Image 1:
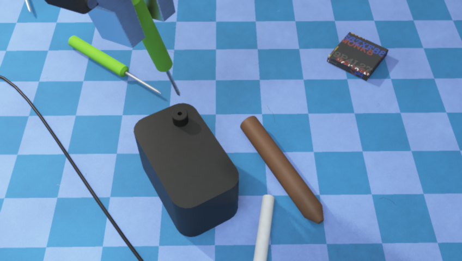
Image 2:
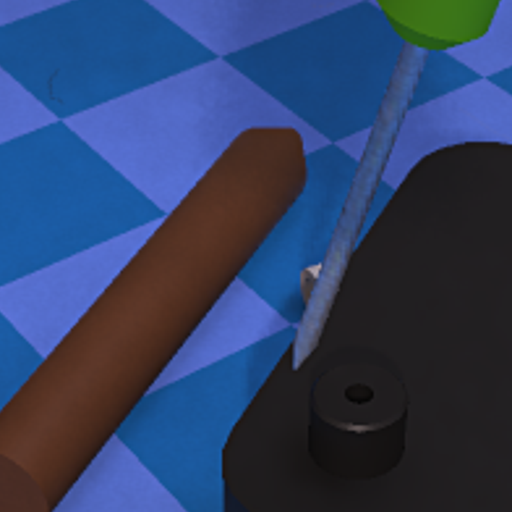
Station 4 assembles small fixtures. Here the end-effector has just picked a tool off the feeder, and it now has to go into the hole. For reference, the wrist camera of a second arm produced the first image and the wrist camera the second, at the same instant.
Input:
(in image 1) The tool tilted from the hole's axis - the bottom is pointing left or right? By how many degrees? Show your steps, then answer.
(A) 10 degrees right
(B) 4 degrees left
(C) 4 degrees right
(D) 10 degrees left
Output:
Bottom at [179, 95]
50 mm back along its center line: [156, 50]
If it were straight, that would be at [171, 31]
The difference has a component of 17.0 px left
At about 2.01 px/mm, that's 17.0 / 2.01 = 8.5 mm
Its back end leans asin(8.5 / 50) = 10° that way, so its bottom points right
=> A

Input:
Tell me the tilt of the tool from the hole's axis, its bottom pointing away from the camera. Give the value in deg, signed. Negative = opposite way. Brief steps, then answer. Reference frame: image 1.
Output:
Bottom at [179, 95]
50 mm back along its center line: [156, 50]
If it were straight, that would be at [171, 31]
The difference has a component of 14.3 px closer to the camera
At about 1.37 px/mm, that's 14.3 / 1.37 = 10.4 mm
Its back end leans asin(10.4 / 50) = 12° that way, so its bottom points farther from the camera
=> +12

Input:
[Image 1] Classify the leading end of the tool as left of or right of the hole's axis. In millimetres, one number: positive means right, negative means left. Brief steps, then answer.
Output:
Bottom at [179, 95], hole at [179, 113]
Gap along the axis ≈ 7.1 mm
Pushed straight in, it lands at [180, 103]
Its miss has a component of 2.1 px right
Scale that way ≈ 1.69 px/mm
Offset = 2.1 / 1.69 = 1.2 mm
=> +1.2

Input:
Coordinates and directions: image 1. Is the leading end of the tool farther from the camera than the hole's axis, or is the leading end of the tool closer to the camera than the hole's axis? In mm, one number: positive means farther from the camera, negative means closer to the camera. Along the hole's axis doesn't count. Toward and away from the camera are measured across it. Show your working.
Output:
Image 1: bottom at [179, 95], hole at [179, 113]
Image 2: bottom at [295, 368], hole at [359, 393]
Let g be the gap along the axis, d the offset away from image 1's camera, and s the offset to the right in image 1
s ≈ 1.2 mm
In image 1 it looks 10.4 mm out along the axis: 0.63 g + 0.78 d = 10.4
In image 2 it looks 2.0 mm out along the axis: 0.74 g - 0.51 d + 0.45 s = 2.0
Solving: g = 7.2 mm, d = 7.5 mm
=> +7.5

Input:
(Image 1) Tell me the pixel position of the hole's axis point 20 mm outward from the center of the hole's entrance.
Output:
[176, 91]

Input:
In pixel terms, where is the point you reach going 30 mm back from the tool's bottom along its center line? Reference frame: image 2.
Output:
[405, 77]

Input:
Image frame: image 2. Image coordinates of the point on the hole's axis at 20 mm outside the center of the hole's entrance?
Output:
[369, 221]

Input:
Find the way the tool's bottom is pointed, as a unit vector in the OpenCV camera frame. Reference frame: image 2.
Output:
[-0.25, 0.65, 0.72]

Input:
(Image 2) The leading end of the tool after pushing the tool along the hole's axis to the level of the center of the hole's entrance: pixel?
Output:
[294, 425]

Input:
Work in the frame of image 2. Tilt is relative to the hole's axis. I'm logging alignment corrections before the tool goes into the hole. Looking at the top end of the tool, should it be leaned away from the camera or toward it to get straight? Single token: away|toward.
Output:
toward

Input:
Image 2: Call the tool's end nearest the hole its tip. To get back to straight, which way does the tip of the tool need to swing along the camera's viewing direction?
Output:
Away from the camera
